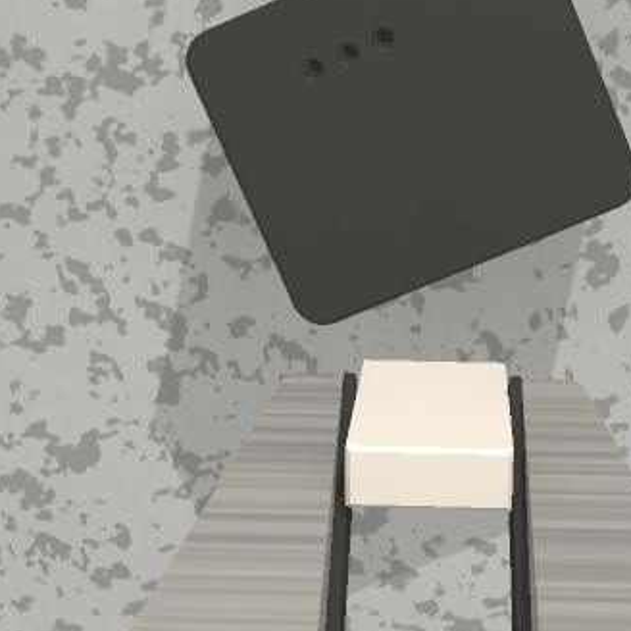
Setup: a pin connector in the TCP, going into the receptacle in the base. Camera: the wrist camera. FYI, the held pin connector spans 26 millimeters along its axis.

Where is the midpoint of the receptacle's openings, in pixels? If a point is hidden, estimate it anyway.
(348, 54)

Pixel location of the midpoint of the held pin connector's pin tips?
(435, 359)

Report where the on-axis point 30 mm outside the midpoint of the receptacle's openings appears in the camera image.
(323, 89)

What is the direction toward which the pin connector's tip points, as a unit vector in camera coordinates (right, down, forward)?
[0.04, -0.23, 0.97]

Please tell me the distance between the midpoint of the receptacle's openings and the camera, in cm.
12.8 cm

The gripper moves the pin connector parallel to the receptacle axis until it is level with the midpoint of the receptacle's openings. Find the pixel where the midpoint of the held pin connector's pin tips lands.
(435, 328)

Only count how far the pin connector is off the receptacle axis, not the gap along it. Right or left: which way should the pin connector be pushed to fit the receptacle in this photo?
It should be pushed to the left.

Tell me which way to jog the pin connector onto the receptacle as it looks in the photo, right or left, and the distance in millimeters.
Left, 8.0 millimeters

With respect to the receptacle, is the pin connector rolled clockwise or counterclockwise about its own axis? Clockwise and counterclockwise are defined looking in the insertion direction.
clockwise

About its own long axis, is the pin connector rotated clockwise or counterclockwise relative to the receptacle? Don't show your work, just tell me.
clockwise

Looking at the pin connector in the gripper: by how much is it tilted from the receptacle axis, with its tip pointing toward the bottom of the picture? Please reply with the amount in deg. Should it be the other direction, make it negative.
-1

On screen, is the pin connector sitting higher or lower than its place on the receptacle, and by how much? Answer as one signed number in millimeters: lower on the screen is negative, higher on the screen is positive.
-25.6 mm

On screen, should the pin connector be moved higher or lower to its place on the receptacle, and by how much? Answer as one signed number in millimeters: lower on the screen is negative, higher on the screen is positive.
+25.6 mm

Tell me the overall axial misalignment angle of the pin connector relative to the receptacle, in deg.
2°
